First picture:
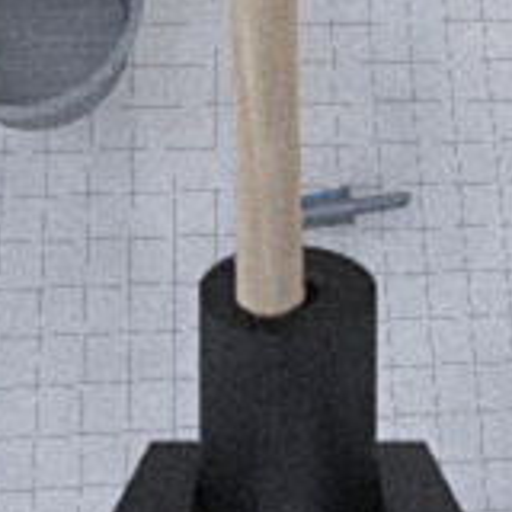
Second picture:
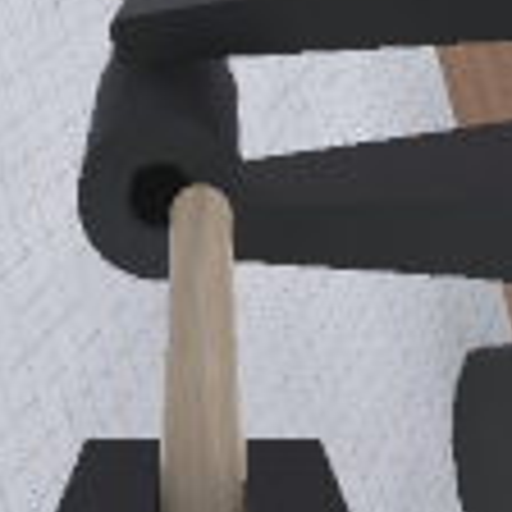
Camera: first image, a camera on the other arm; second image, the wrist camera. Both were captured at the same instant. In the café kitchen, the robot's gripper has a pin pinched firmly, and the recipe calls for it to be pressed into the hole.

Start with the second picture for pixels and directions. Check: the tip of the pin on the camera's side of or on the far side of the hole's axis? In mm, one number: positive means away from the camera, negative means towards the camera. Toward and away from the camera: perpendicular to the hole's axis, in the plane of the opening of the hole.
+1.0
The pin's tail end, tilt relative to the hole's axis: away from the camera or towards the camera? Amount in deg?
Away, 1°
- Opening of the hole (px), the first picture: (287, 286)
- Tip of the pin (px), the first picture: (270, 302)
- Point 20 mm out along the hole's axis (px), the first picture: (287, 100)
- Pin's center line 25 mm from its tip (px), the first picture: (264, 59)
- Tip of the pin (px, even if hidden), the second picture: (200, 211)
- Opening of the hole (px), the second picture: (160, 198)
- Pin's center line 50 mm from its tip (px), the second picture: (202, 486)
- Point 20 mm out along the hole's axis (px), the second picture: (154, 280)
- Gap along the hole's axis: 0.7 mm
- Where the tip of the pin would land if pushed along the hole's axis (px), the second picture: (200, 208)
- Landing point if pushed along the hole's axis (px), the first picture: (270, 309)
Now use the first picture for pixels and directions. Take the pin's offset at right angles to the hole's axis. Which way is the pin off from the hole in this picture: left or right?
left
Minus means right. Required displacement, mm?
-1.8 mm
